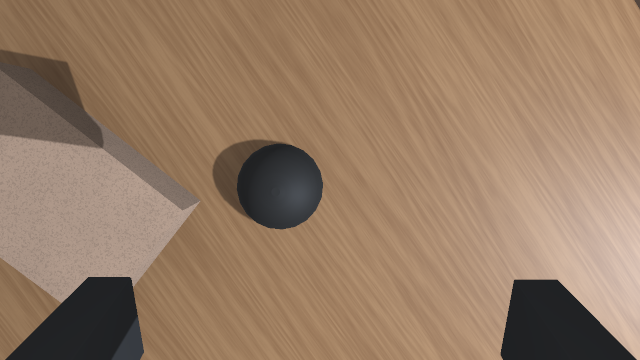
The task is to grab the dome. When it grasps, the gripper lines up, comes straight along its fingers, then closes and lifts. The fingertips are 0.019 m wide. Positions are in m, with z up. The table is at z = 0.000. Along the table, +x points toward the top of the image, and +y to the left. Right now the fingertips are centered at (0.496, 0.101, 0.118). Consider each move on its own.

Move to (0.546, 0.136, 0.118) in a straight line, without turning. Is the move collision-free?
Yes

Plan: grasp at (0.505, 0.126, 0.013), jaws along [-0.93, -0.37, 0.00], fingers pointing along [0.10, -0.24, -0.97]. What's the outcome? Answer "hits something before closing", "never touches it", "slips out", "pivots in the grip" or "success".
slips out
